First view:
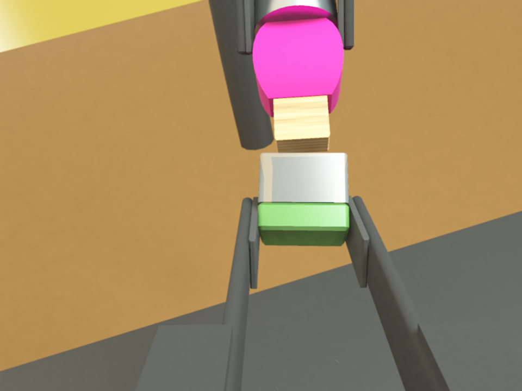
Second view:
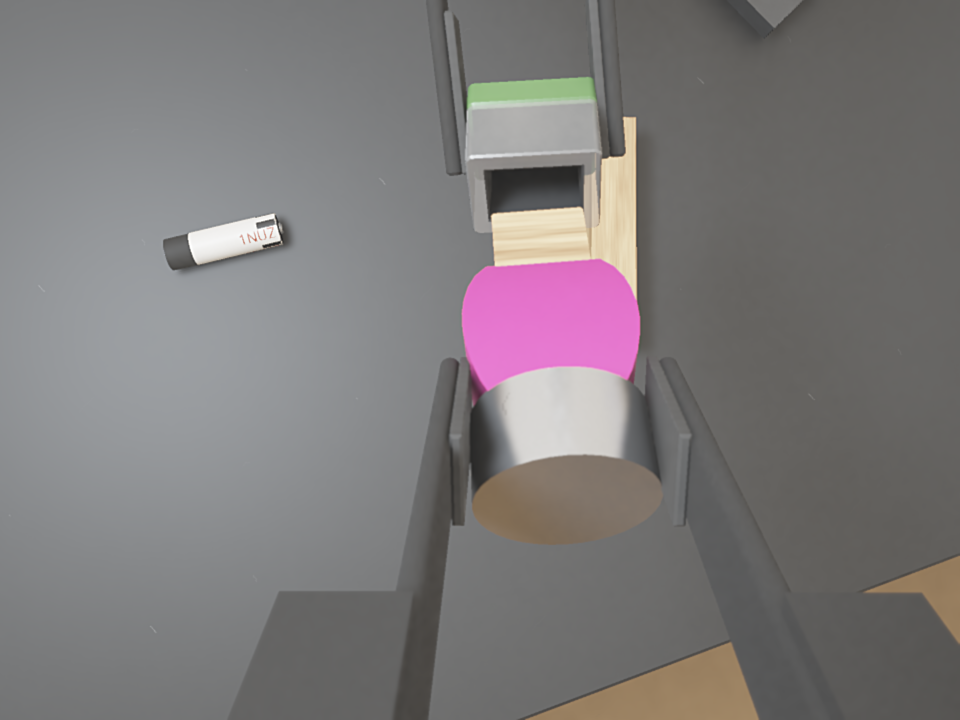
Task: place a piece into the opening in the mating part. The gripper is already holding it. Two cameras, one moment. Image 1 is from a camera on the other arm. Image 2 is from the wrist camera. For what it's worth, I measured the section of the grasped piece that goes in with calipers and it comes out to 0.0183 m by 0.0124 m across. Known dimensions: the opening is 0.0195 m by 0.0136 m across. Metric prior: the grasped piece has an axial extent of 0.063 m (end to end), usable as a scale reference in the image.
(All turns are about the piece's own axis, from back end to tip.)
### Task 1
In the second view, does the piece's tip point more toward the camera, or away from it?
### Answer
away
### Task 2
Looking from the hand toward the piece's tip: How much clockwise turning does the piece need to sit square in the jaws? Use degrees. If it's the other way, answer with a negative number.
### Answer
2
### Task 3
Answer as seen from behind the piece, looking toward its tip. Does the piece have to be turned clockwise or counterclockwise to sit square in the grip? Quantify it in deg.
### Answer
2 degrees clockwise
